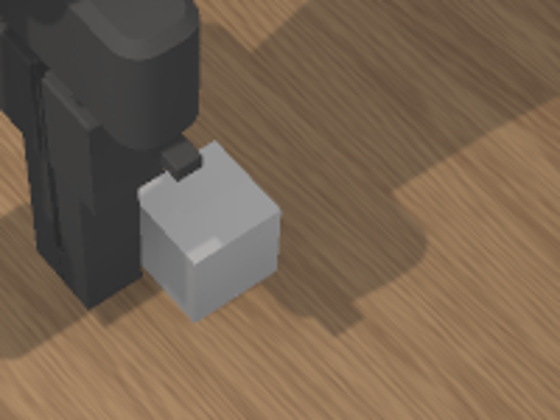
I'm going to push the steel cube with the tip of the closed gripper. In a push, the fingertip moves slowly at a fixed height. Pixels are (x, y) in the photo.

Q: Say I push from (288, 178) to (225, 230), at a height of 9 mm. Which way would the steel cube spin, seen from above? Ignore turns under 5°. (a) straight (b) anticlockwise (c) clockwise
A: a
